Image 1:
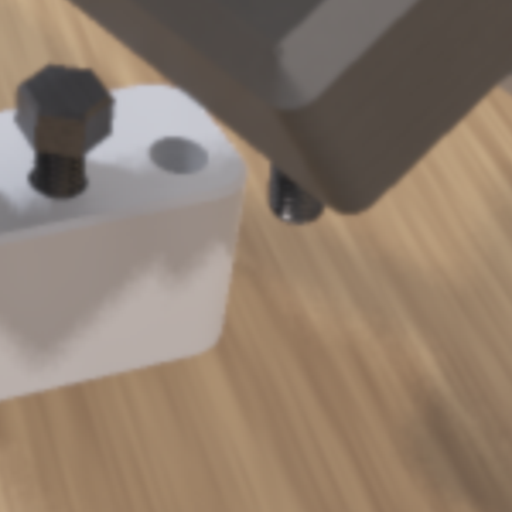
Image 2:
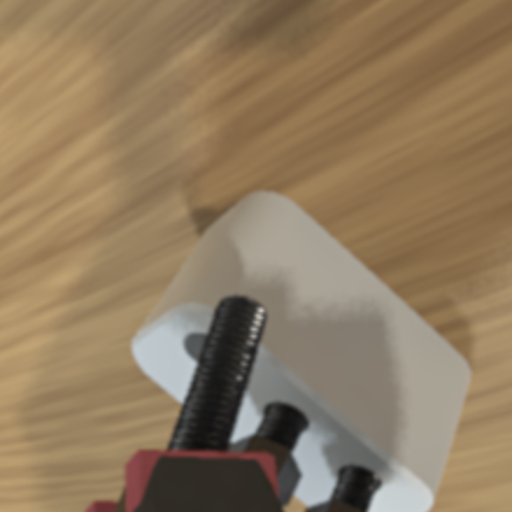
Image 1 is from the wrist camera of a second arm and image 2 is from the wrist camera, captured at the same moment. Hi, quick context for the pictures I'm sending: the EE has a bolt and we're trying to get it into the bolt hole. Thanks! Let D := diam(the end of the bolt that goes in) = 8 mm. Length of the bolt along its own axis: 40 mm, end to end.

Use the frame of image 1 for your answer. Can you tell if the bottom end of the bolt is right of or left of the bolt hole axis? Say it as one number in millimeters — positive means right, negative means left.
17.6
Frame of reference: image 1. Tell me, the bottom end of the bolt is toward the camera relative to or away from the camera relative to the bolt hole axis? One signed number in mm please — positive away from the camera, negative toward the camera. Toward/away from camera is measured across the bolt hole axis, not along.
-16.3
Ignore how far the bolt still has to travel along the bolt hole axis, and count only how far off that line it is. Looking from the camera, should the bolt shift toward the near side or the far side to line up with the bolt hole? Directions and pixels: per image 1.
Far side
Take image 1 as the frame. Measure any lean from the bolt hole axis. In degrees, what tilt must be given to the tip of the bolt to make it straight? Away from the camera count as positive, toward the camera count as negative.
-9°
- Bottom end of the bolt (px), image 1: [296, 205]
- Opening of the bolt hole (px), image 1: [178, 155]
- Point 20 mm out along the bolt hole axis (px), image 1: [193, 49]
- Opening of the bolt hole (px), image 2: [206, 350]
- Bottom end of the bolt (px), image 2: [242, 311]
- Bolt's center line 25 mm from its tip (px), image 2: [197, 450]
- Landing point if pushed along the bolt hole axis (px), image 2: [261, 277]
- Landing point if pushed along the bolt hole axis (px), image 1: [288, 247]
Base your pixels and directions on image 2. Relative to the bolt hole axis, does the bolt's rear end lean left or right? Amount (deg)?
Right, 10 degrees
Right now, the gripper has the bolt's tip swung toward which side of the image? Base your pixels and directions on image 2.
Left
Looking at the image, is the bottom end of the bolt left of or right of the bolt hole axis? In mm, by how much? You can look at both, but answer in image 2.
Right, 1.9 mm
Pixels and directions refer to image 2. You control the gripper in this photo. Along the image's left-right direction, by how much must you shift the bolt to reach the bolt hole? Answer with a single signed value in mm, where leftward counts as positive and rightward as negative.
+1.9 mm
